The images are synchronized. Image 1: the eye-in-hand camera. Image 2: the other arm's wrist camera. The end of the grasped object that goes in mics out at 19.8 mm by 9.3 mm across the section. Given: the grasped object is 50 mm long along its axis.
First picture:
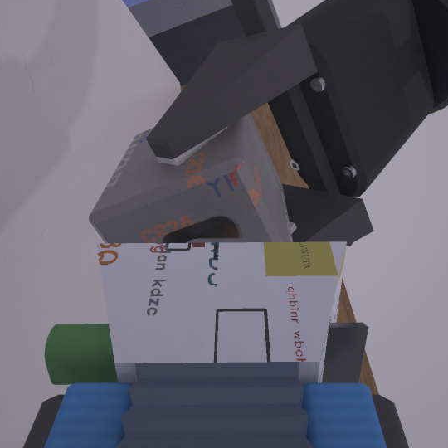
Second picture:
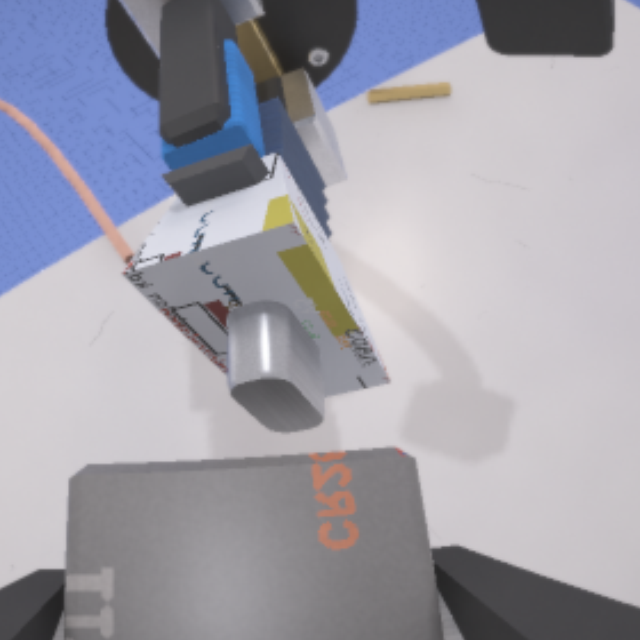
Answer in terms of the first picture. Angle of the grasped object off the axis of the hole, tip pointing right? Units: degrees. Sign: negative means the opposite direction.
0

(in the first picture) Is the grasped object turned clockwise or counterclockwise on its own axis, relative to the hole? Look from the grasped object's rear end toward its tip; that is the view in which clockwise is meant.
clockwise

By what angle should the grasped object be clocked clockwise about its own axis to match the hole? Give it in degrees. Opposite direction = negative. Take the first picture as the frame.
-23

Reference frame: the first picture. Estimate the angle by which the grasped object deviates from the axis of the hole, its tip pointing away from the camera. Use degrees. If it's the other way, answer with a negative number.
+2

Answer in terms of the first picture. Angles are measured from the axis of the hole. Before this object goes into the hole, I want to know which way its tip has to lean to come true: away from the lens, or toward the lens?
Toward the lens

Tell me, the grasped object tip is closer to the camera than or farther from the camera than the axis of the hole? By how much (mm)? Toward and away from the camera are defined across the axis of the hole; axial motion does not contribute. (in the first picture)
closer, 5.7 mm

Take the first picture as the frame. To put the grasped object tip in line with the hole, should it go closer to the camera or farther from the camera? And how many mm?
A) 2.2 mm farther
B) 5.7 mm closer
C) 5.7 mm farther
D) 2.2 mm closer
C

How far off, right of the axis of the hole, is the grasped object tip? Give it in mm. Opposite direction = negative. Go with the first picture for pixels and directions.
+6.2

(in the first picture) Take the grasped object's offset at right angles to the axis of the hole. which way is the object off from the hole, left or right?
right

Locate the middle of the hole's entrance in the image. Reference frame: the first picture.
[199, 242]

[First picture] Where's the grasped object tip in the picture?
[224, 254]

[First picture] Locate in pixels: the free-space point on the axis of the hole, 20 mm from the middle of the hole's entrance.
[191, 303]

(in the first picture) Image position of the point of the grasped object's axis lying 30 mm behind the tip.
[219, 377]

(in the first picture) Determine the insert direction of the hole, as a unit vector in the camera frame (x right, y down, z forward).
[0.00, -0.44, 0.90]

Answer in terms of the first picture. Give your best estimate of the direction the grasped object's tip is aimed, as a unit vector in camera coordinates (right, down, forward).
[-0.01, -0.40, 0.92]

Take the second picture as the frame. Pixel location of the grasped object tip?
[279, 407]

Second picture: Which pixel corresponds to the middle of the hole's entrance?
[269, 499]

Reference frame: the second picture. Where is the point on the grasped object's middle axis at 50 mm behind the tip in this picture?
[265, 150]

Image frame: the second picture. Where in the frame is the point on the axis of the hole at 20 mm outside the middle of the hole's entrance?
[260, 377]

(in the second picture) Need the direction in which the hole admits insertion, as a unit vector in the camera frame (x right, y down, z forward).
[0.06, 0.82, -0.57]

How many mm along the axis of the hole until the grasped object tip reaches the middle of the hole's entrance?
10.6 mm

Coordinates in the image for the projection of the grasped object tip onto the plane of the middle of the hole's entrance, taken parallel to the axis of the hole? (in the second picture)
[285, 479]

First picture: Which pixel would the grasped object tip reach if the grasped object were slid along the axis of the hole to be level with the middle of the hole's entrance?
[225, 225]

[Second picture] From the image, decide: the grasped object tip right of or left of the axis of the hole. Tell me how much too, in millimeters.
right, 2.3 mm

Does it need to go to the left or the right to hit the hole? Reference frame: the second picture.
left
